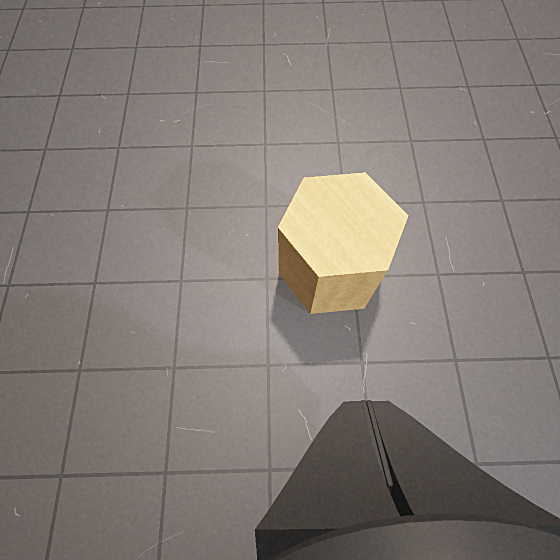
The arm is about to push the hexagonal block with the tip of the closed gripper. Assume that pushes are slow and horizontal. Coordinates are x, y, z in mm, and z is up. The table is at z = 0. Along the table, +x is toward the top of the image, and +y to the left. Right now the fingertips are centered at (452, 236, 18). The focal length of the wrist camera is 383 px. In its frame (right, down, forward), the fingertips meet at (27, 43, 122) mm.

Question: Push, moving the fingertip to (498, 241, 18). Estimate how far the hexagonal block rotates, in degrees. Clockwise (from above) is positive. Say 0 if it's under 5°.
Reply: 0

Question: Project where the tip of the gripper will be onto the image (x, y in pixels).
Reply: (340, 280)

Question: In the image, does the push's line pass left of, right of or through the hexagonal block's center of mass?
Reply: Through it

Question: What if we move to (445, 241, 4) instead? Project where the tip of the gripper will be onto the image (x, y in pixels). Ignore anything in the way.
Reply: (343, 438)
